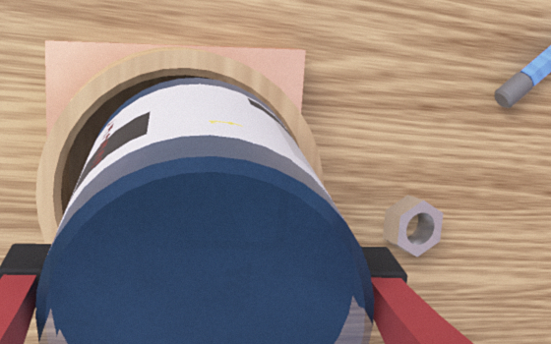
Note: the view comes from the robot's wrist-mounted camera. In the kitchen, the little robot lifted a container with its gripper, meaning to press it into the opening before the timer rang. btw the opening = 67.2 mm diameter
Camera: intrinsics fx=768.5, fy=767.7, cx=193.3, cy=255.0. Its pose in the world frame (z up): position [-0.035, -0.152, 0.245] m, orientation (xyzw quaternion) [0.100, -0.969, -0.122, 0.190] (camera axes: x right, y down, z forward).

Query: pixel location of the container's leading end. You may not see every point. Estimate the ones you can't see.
(193, 184)
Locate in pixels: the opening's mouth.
(182, 198)
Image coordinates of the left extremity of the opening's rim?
(60, 201)
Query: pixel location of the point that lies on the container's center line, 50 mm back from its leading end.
(199, 249)
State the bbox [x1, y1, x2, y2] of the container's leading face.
[95, 85, 292, 274]
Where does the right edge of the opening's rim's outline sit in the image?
(300, 196)
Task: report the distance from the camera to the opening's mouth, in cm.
21.5 cm
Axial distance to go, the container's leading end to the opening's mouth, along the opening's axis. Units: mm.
Can't tell exactly when looking along the axis: probably 0 to 15 mm. A side view would help.
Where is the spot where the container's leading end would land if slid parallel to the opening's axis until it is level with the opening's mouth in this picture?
(192, 181)
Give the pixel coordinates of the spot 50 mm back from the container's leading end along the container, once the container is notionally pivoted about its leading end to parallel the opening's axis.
(214, 229)
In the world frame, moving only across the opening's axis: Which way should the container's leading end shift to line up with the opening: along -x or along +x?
+x
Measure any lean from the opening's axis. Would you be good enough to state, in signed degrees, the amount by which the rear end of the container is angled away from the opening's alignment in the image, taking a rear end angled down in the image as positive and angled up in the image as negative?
+5°
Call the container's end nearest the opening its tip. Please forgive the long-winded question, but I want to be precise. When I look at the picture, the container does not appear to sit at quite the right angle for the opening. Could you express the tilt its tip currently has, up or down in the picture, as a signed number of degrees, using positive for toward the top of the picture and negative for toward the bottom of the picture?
+5°
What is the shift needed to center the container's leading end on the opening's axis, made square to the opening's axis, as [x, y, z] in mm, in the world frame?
[1.6, 5.3, -0.7]
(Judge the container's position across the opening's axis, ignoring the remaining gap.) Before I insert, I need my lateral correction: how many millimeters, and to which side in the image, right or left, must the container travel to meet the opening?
3.0 mm, left
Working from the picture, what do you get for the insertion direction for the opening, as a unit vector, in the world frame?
[-0.25, -0.06, -0.97]
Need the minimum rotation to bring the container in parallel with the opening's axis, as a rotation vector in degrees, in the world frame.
[6, -2, -1]
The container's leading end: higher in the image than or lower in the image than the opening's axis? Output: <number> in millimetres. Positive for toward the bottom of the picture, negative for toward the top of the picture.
-4.7
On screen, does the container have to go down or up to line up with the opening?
Down
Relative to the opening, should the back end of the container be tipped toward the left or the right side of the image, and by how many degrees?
Toward the right side, 4 degrees
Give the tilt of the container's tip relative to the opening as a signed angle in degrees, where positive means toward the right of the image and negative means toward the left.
+4°
